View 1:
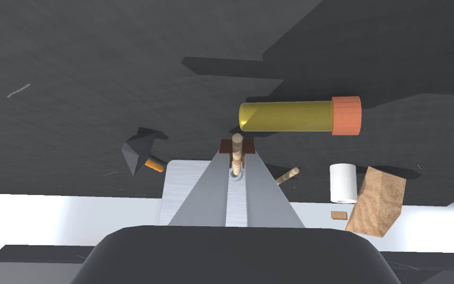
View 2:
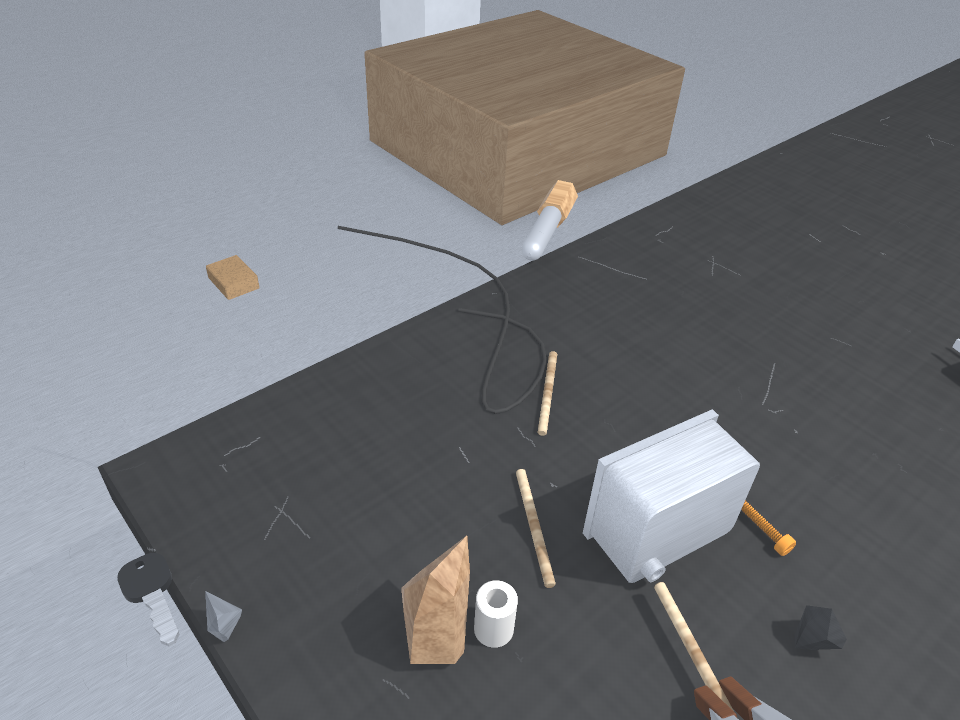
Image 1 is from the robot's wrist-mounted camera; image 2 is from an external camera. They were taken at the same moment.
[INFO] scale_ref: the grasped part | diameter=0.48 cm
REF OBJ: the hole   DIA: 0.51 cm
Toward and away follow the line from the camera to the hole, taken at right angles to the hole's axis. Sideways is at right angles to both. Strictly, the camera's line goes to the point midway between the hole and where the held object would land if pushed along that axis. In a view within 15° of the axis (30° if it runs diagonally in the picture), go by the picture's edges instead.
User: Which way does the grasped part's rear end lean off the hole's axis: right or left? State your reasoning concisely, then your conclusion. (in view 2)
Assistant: Tip at [658, 584]
30 mm back along its center line: [693, 649]
If it were straight, that would be at [706, 643]
The difference has a component of 14.1 px left
At about 2.5 px/mm, that's 14.1 / 2.5 = 5.6 mm
Its rear end leans asin(5.6 / 30) = 11° that way, so its tip points right
Answer: left
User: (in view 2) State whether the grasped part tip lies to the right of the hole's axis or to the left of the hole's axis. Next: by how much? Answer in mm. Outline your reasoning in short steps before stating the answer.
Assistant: Tip at [658, 584], hole at [657, 574]
Gap along the axis ≈ 3.9 mm
Pushed straight in, it lands at [652, 577]
Its miss has a component of 4.8 px left
Scale that way ≈ 2.32 px/mm
Offset = 4.8 / 2.32 = 2.1 mm
Answer: 2.1 mm left
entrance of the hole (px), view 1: [234, 173]
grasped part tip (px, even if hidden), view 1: [236, 171]
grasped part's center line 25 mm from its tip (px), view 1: [237, 161]
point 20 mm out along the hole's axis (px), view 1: [227, 165]
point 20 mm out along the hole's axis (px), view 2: [688, 612]
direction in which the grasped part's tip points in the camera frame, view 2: [-0.31, -0.66, 0.69]
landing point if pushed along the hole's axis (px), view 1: [238, 173]
